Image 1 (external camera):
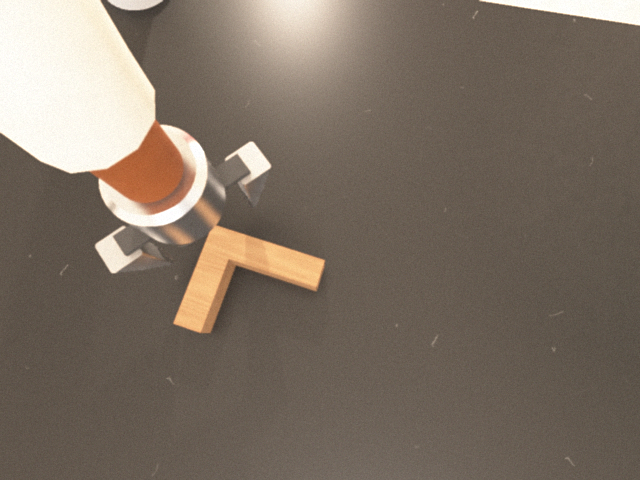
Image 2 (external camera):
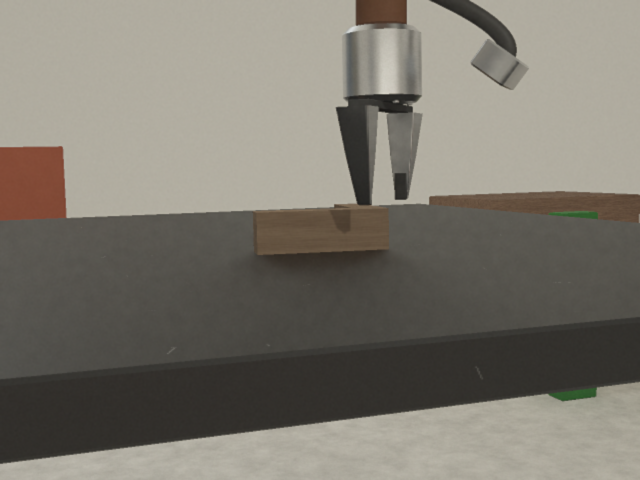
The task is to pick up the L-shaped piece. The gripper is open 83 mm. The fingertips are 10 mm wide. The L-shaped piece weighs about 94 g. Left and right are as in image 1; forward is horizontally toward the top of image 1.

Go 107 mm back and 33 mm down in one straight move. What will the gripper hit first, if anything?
The L-shaped piece
